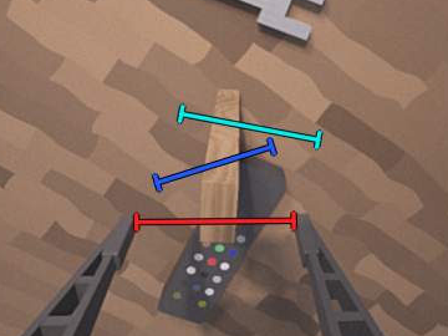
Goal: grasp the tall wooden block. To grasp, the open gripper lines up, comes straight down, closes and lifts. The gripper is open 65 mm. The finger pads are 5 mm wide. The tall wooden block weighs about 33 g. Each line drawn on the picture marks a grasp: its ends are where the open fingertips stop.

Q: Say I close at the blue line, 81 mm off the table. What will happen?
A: It's held firmly, and lifts cleanly.
